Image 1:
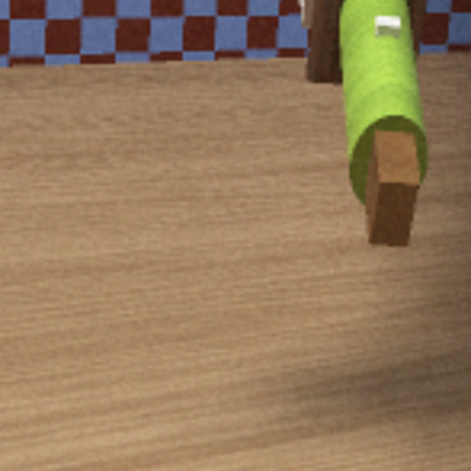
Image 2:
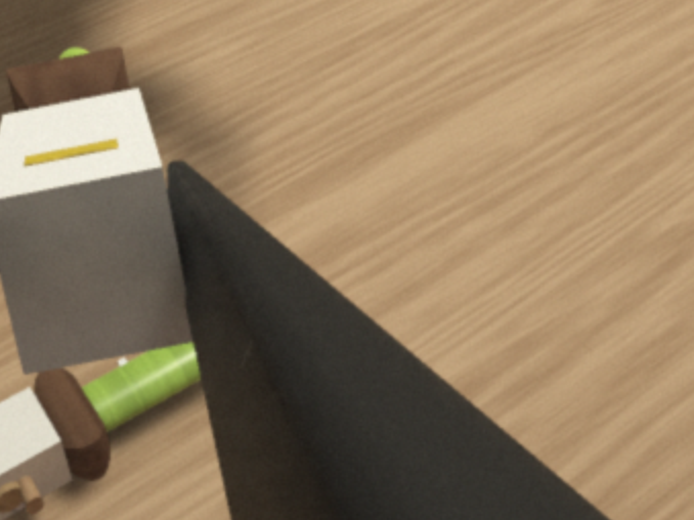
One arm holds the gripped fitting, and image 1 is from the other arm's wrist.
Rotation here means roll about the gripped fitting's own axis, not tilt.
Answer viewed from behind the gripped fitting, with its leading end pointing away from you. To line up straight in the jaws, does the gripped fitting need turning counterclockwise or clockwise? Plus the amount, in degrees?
Clockwise, 10°
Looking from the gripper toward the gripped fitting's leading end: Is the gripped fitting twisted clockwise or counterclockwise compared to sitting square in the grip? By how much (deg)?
Counterclockwise, 10°
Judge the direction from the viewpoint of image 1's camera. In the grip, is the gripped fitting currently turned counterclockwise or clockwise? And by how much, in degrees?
Clockwise, 10°
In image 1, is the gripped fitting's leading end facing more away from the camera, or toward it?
Toward
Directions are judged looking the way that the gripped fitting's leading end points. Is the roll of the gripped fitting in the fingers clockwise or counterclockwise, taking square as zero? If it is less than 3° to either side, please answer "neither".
Counterclockwise
